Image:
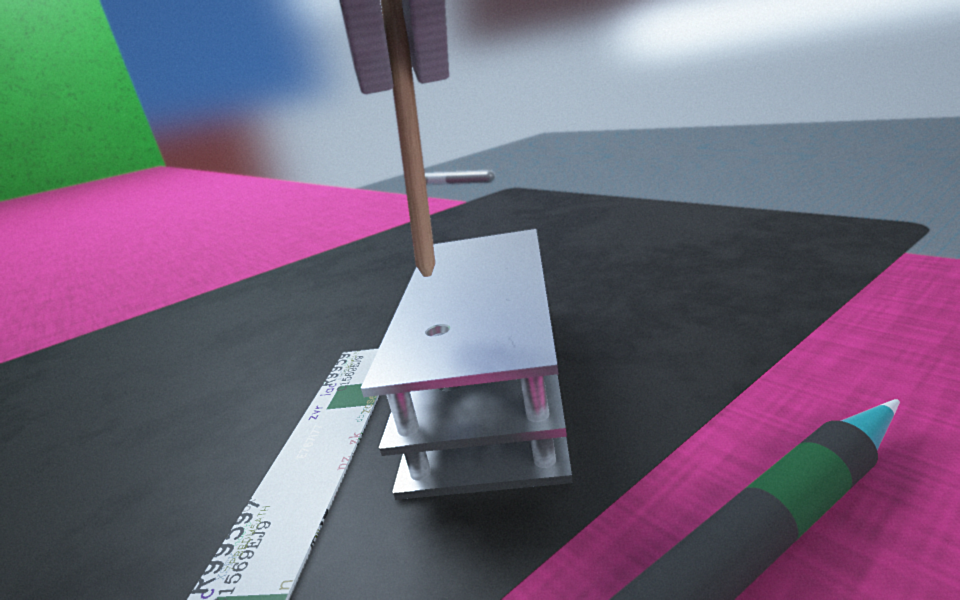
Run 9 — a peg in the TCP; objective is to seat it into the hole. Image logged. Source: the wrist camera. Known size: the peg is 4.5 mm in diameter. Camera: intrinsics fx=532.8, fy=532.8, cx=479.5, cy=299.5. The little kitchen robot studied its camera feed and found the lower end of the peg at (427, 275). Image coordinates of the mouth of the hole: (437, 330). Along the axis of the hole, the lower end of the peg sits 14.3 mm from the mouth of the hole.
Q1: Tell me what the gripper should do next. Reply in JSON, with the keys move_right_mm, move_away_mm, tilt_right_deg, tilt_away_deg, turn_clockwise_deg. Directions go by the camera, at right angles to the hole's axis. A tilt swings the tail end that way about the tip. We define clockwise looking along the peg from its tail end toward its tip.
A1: {"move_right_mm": -0.5, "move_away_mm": 0.8, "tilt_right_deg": -5, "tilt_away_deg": -4, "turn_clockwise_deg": 0}
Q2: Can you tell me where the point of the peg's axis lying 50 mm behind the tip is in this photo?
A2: (396, 34)
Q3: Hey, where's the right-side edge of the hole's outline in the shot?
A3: (449, 327)
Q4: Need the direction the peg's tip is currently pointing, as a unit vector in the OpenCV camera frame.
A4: [0.09, 0.94, 0.32]
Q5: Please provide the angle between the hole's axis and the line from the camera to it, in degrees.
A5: 65 degrees
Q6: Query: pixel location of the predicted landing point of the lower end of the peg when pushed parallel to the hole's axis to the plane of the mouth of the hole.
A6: (439, 331)
